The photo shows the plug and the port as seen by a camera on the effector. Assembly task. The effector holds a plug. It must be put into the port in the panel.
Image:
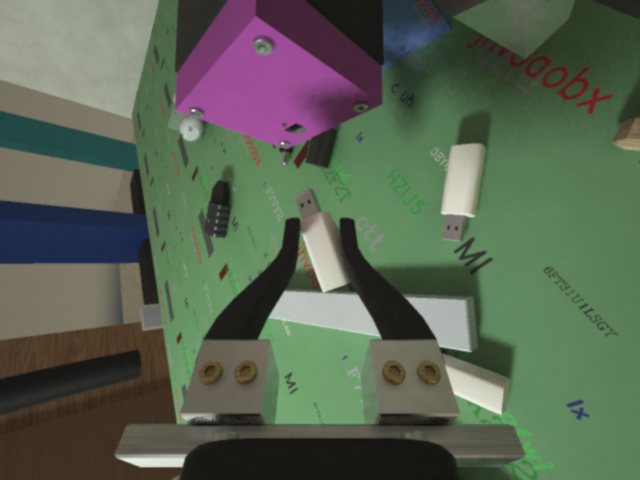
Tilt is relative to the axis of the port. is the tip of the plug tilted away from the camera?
yes
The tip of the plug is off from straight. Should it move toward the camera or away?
toward
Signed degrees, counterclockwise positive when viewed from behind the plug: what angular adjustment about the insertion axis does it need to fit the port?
+21
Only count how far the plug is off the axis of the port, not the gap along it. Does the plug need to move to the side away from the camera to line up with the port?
No
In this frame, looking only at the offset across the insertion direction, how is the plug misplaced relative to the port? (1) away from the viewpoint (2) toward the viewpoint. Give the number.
1
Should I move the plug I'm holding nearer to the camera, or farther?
I should move it nearer.
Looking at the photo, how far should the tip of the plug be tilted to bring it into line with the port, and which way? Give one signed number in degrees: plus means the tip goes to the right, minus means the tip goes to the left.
19°
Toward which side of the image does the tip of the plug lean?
Left
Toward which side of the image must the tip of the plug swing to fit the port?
Right
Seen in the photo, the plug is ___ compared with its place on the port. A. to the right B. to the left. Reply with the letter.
A
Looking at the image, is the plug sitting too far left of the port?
No
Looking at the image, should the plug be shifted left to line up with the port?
Yes
